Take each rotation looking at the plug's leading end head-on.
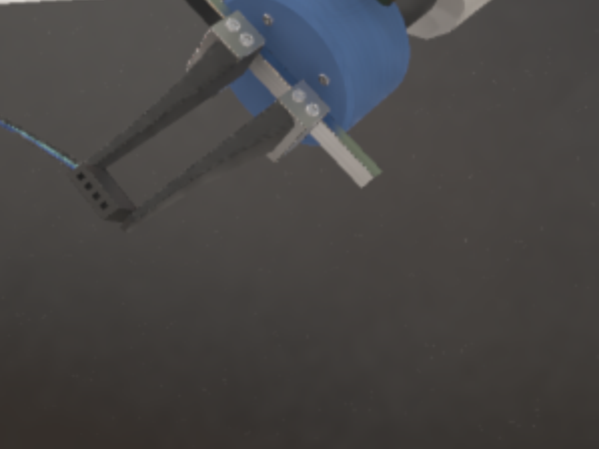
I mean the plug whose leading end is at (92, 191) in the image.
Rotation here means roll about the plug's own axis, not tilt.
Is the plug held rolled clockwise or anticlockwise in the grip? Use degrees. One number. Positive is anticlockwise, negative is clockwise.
-5
